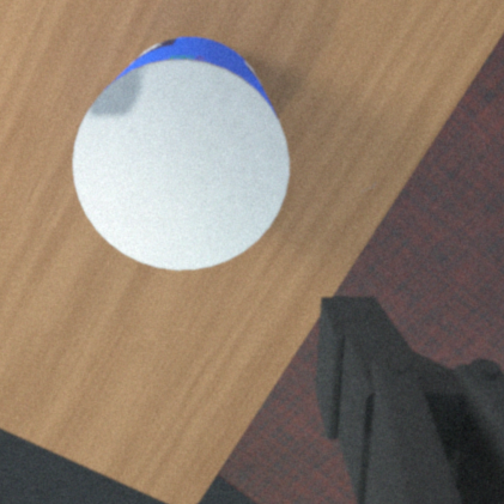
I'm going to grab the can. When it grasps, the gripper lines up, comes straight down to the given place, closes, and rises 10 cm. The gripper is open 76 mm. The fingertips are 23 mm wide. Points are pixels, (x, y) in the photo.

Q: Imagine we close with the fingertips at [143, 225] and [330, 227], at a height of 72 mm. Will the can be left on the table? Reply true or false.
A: true
